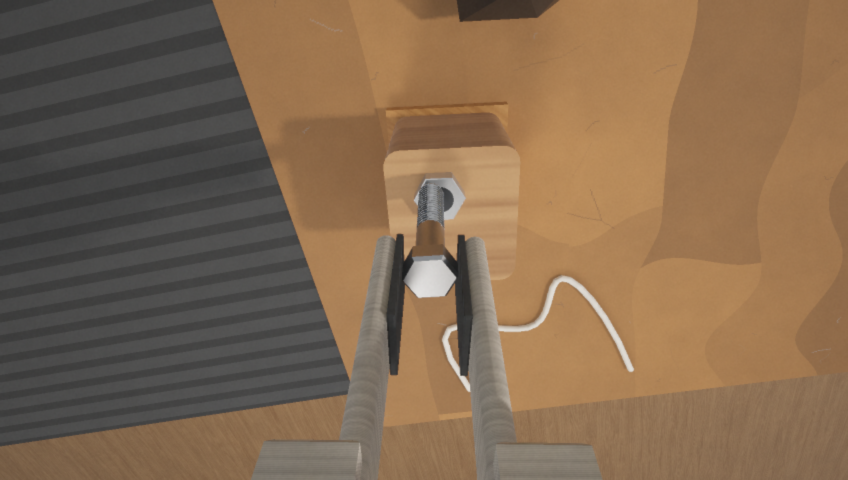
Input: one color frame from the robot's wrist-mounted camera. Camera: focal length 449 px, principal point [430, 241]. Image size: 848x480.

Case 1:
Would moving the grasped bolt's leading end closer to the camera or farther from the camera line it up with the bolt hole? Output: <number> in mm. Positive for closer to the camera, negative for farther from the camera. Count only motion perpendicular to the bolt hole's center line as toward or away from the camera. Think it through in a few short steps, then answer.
Leading end at [430, 193], bolt hole at [439, 200]
Gap along the axis ≈ 2.6 mm
Pushed straight in, it lands at [430, 191]
Its miss has a component of 9.0 px closer to the camera
Scale that way ≈ 2.31 px/mm
Offset = 9.0 / 2.31 = 3.9 mm
=> -3.9
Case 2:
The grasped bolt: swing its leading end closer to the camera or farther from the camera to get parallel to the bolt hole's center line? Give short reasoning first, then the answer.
If it were straight, the grasped bolt would be seen about 23° from end-on
It's seen about 28° from end-on
Its tail end leans 28 - 23 = 5° farther from the camera, so its leading end points closer to the camera
=> farther
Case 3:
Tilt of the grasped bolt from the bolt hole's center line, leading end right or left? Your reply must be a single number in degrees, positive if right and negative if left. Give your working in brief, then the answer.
Leading end at [430, 193]
50 mm back along its center line: [429, 271]
If it were straight, that would be at [430, 258]
The difference has a component of 0.9 px left
At about 3.33 px/mm, that's 0.9 / 3.33 = 0.3 mm
Its tail end leans asin(0.3 / 50) = 0° that way
=> 0
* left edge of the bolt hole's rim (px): [425, 200]
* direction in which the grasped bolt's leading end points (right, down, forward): [0.01, -0.56, 0.83]
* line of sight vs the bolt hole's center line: 23°
